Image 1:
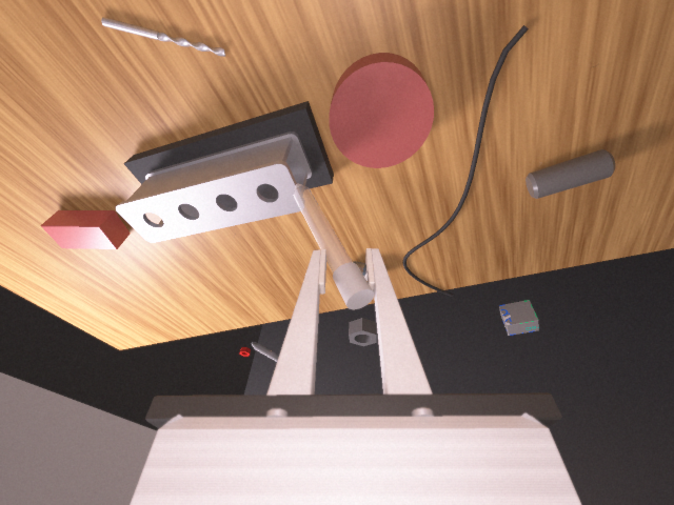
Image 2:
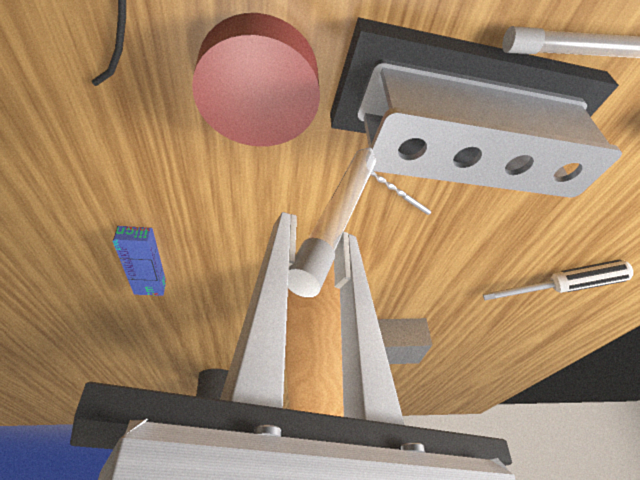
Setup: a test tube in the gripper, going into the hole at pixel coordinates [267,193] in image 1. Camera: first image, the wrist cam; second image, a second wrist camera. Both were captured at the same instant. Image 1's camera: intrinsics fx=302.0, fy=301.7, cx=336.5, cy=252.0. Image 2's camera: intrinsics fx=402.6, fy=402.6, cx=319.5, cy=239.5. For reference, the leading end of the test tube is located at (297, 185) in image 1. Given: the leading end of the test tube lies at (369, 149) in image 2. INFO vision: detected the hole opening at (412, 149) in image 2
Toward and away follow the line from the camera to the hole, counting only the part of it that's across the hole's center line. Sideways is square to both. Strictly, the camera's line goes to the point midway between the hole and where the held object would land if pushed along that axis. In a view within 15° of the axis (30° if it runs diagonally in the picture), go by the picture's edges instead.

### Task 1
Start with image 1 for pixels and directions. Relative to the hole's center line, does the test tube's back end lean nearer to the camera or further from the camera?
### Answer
Nearer
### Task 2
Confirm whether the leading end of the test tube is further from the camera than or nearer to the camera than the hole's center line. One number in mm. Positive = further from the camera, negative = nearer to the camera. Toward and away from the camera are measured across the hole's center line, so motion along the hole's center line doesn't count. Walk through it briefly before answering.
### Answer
Image 1: leading end at (297, 185), hole at (267, 193)
Image 2: leading end at (369, 149), hole at (412, 149)
Let g be the gap along the axis, d the offset away from image 1's camera, and s the offset to the right in image 1
s ≈ 14.1 mm
In image 1 it looks -10.3 mm out along the axis: 0.61 g + 0.79 d - 0.05 s = -10.3
In image 2 it looks -5.5 mm out along the axis: 0.69 g - 0.2 d - 0.7 s = -5.5
Solving: g = 2.3 mm, d = -13.9 mm
=> -13.9
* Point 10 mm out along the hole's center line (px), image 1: (263, 203)
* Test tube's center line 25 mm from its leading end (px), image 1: (311, 211)
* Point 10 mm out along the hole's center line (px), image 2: (416, 165)
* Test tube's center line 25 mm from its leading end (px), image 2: (354, 179)
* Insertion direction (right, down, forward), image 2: [-0.05, -0.81, 0.59]
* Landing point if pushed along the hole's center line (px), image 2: (368, 146)
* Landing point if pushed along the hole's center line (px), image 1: (298, 183)
